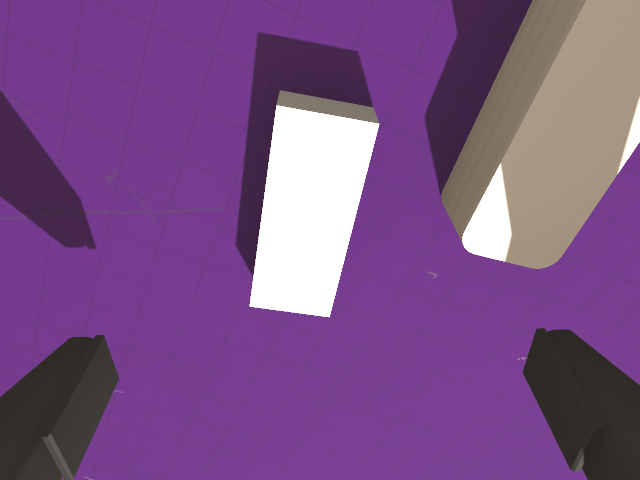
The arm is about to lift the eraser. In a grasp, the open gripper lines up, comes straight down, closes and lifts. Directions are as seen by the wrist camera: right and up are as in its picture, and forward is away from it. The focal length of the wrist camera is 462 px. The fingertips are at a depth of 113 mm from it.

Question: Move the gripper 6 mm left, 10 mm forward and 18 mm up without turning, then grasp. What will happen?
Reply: It's held firmly, and lifts cleanly.
